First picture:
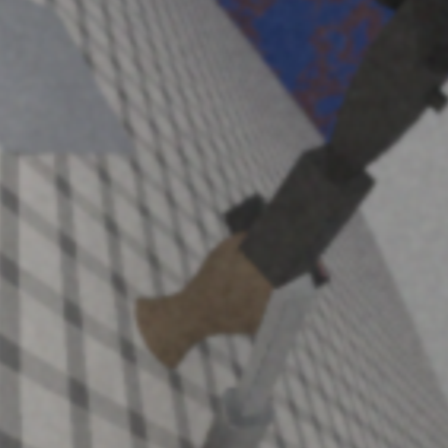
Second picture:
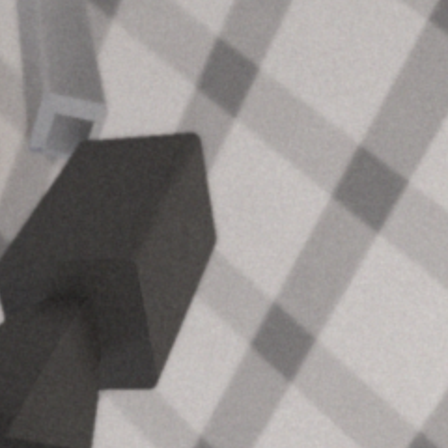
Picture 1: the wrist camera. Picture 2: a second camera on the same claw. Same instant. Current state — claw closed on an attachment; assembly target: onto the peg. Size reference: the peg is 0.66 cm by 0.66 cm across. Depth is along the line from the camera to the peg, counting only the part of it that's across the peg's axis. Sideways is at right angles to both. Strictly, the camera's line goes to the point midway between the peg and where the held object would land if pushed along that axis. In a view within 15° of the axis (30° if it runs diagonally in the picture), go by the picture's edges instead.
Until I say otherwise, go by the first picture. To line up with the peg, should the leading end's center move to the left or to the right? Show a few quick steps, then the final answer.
Leading end at [273, 260], peg at [298, 279]
Gap along the axis ≈ 8.1 mm
Pushed straight on, it lands at [265, 284]
Its miss has a component of 29.4 px to the left
Scale that way ≈ 4.91 px/mm
Offset = 29.4 / 4.91 = 6.0 mm
Answer: Right

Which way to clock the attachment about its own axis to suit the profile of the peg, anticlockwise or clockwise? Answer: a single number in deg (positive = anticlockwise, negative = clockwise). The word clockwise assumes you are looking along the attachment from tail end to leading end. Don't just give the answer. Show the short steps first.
Across its leading end, its midline runs from [254, 239] to [293, 281]
Matched to the peg, that would run from [264, 238] to [282, 283]
So it's rolled about 27° anticlockwise
Answer: -27

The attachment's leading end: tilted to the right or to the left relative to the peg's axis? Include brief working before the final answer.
Leading end at [273, 260]
30 mm back along its center line: [356, 143]
If it were straight, that would be at [306, 148]
The difference has a component of 46.8 px to the right
At about 5.9 px/mm, that's 46.8 / 5.9 = 7.9 mm
Its tail end leans asin(7.9 / 30) = 15° that way, so its leading end points to the left
Answer: Left

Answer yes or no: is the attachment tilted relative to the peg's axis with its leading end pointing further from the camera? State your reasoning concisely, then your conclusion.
If it were straight, the attachment would be seen about 39° from end-on
It's seen about 53° from end-on
Its tail end leans 53 - 39 = 14° further from the camera, so its leading end points nearer to the camera
Answer: No

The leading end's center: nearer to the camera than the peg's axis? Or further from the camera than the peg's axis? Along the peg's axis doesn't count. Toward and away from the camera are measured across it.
Nearer

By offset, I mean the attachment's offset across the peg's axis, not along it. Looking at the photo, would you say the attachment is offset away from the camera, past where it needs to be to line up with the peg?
No
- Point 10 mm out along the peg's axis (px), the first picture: [309, 249]
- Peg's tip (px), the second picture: [69, 135]
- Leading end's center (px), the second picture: [148, 192]
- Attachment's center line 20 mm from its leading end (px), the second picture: [90, 298]
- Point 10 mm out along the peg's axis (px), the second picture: [76, 185]
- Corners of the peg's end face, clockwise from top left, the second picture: [50, 106], [101, 117], [86, 162], [37, 152]
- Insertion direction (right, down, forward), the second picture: [0.01, -0.53, 0.85]
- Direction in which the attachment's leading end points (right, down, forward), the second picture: [0.35, -0.46, 0.81]
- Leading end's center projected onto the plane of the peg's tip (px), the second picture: [138, 151]

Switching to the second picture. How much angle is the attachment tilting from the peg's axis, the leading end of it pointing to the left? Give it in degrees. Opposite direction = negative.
-19

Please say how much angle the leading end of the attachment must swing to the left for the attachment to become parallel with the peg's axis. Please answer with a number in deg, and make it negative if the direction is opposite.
19

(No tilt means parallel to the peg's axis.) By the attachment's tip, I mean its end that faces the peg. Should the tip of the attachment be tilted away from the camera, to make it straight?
No
